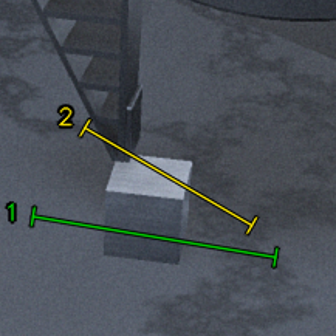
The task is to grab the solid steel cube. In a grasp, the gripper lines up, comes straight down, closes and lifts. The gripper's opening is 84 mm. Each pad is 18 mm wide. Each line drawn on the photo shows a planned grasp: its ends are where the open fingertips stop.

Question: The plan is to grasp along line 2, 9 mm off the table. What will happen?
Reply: A finger catches its edge, and pushes it aside.
